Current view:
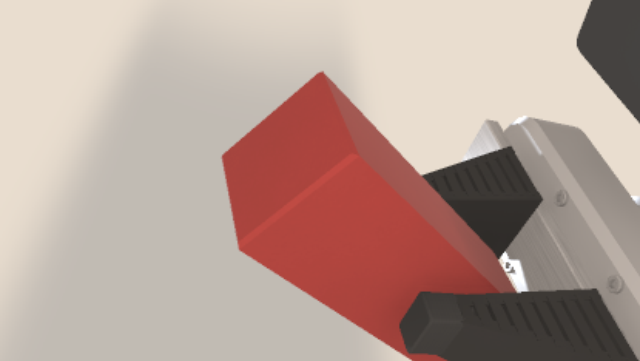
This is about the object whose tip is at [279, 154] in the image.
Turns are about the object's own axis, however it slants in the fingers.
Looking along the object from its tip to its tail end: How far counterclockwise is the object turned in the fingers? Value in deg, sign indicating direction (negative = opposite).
+3.5
